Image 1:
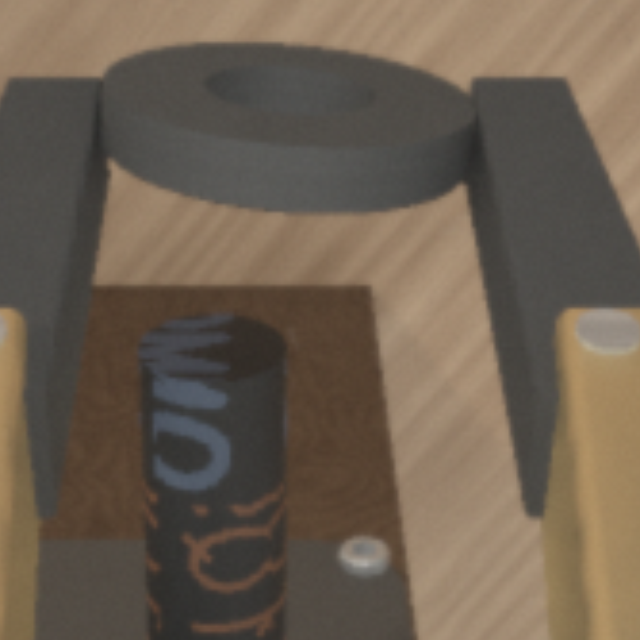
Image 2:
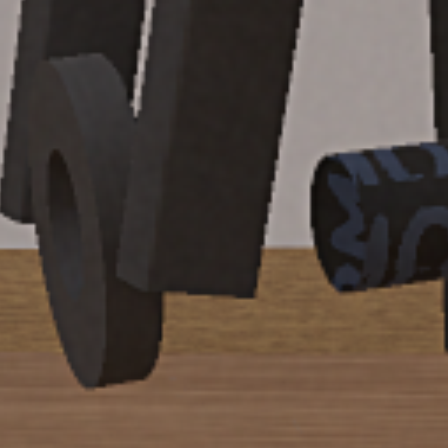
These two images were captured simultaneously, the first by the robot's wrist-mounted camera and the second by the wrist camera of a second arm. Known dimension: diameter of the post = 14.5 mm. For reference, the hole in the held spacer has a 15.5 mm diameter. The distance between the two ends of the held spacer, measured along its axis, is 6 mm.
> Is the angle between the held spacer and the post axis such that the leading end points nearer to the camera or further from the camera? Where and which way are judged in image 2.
Nearer

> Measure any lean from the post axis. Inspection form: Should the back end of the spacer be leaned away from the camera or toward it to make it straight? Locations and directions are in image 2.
The back end should be leaned 5° toward the camera.

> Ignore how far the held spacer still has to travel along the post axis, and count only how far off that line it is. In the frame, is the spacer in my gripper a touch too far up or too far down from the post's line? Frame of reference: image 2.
up

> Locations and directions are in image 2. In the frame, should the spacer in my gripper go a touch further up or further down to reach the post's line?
down

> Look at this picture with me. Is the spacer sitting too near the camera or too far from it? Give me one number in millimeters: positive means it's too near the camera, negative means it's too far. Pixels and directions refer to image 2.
-6.4 mm

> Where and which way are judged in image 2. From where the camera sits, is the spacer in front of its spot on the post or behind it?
behind
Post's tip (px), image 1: (212, 346)
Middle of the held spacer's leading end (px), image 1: (284, 150)
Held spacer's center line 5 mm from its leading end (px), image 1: (289, 97)
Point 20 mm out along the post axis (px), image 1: (209, 152)
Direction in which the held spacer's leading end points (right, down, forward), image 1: [-0.08, 0.94, 0.33]
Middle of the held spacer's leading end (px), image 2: (120, 216)
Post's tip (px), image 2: (336, 224)
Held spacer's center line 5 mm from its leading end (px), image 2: (72, 223)
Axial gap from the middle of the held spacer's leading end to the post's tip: 21.1 mm
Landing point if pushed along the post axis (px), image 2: (309, 191)
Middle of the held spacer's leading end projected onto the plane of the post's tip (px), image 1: (284, 358)

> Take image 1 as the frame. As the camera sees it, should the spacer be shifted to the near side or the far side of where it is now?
the far side

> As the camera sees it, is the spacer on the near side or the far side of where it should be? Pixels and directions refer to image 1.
the near side

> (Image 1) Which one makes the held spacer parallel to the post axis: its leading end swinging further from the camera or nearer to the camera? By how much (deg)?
Further, 2°

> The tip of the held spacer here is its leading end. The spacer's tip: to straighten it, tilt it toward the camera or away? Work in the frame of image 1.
Away, by 2°.
